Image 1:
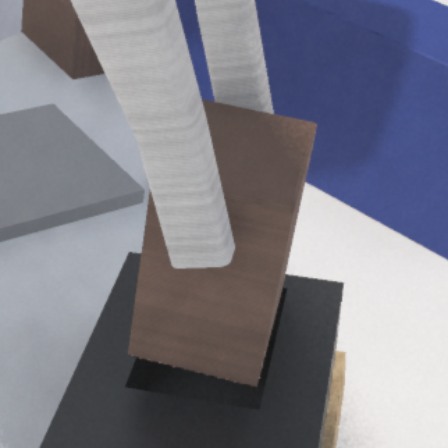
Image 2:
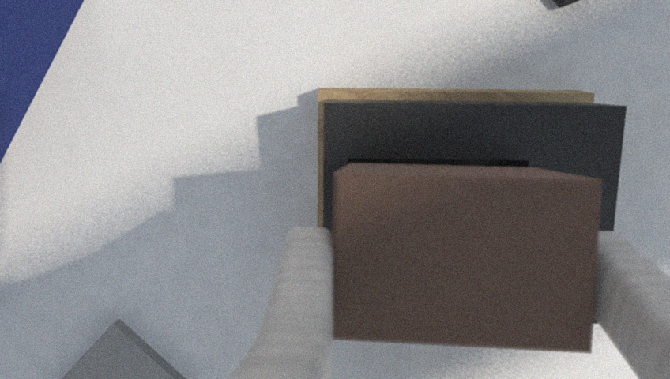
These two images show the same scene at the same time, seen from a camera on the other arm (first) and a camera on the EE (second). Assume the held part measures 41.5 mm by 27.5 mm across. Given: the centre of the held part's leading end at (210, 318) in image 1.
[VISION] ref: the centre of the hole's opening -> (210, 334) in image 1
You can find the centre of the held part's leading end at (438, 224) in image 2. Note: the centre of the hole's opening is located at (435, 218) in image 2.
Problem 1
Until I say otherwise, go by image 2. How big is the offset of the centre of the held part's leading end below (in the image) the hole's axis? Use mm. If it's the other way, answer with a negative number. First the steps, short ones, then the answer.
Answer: Leading end at (438, 224), hole at (435, 218)
Gap along the axis ≈ 4.6 mm
Pushed straight in, it lands at (435, 219)
Its miss has a component of 0.9 px toward the bottom of the picture
Scale that way ≈ 4.04 px/mm
Offset = 0.9 / 4.04 = 0.2 mm
=> 0.2

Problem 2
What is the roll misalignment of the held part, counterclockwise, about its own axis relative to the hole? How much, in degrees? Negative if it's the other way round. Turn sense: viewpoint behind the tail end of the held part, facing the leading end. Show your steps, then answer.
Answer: Across its leading end, its midline runs from (352, 221) to (526, 227)
Matched to the hole, that would run from (352, 221) to (526, 226)
So it's rolled about 0°
=> 0

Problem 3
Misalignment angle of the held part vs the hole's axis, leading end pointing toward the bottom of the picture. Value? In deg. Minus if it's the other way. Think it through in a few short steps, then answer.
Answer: Leading end at (438, 224)
30 mm back along its center line: (452, 248)
If it were straight, that would be at (465, 264)
The difference has a component of 16.2 px toward the top of the picture
At about 5.31 px/mm, that's 16.2 / 5.31 = 3.1 mm
Its tail end leans asin(3.1 / 30) = 6° that way, so its leading end points toward the bottom of the picture
=> 6
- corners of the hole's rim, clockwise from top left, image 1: (169, 271), (287, 288), (259, 410), (124, 387)
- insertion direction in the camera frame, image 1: [0.00, 0.85, 0.53]
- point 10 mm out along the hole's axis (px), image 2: (442, 229)
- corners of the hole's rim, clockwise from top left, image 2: (347, 158), (529, 160), (520, 276), (345, 274)
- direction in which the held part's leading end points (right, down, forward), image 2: [0.09, -0.08, 0.99]
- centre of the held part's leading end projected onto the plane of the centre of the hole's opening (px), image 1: (209, 334)

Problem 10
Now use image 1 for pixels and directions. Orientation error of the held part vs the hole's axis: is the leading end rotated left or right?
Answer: left

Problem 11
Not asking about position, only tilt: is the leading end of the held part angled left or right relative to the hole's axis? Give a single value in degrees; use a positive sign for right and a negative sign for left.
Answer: -6
